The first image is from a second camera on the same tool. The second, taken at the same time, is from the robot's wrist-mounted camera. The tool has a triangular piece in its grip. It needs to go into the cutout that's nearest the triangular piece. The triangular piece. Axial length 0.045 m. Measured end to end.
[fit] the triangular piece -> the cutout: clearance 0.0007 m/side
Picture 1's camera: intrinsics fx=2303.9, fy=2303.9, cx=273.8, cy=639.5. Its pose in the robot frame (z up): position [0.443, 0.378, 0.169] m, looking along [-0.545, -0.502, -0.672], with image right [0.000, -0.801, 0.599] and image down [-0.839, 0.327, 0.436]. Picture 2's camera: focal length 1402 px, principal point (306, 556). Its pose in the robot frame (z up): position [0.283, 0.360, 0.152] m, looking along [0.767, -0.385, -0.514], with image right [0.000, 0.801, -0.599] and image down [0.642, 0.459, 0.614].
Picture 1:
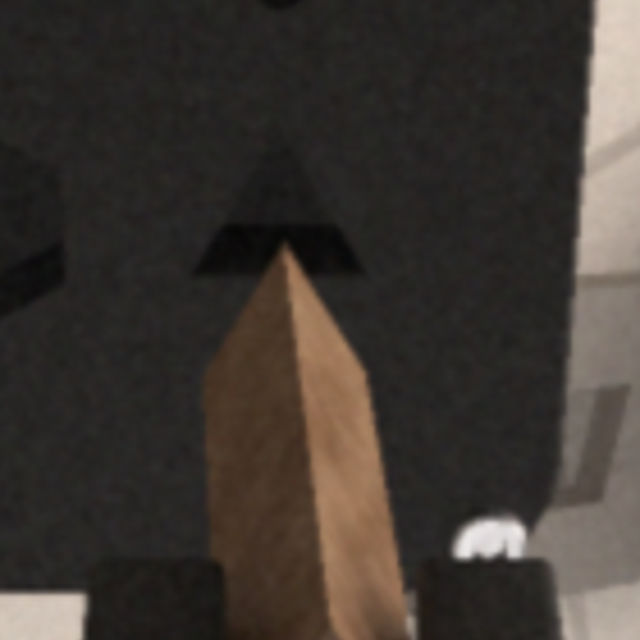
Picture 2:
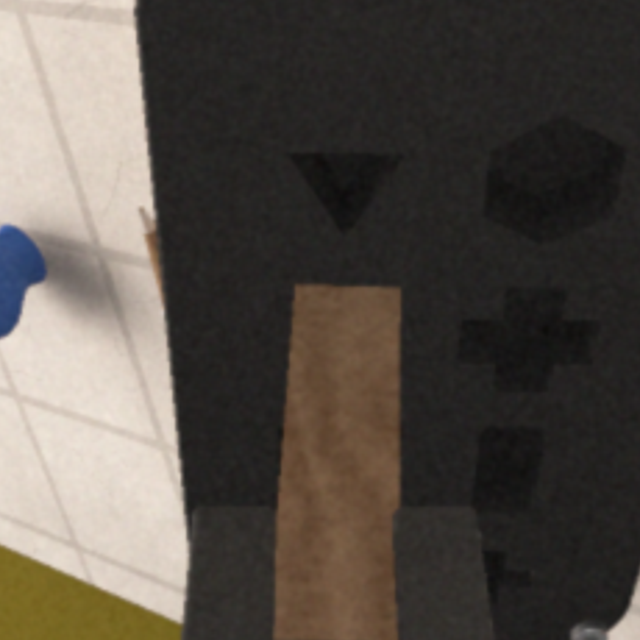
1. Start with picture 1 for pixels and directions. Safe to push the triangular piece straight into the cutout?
Not yet. Swing the triangular piece's tail end 2 degrees left, pivoting on its tip. Shift the triangular piece 1.3 mm to the far side. Then push it straight in.
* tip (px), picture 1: (284, 332)
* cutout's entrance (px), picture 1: (279, 228)
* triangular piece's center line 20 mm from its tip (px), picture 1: (301, 481)
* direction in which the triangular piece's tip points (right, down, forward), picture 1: [-0.05, -0.55, 0.84]
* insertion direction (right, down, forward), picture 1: [-0.01, -0.54, 0.84]
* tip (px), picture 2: (347, 309)
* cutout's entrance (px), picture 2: (346, 182)
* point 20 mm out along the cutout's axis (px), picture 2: (348, 298)
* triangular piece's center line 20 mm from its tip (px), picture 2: (341, 447)
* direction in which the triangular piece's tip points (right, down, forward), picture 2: [0.05, -0.77, 0.64]
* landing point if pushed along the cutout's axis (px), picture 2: (344, 192)
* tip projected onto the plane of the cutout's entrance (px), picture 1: (281, 211)
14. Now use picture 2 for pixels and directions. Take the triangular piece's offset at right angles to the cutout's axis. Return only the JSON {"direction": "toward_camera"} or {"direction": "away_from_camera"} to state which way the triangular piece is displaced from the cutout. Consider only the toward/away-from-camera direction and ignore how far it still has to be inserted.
{"direction": "away_from_camera"}
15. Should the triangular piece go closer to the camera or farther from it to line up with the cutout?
Closer
